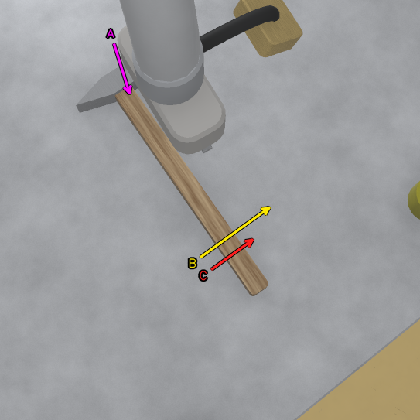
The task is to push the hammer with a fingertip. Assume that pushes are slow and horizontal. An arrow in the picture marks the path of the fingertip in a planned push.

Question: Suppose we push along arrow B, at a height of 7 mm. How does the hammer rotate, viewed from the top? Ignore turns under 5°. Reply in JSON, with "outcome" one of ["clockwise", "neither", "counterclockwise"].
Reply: {"outcome": "counterclockwise"}

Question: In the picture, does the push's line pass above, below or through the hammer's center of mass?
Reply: Below it

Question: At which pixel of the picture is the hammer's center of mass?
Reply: [131, 99]

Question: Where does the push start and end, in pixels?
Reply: From [201, 256] to [268, 207]
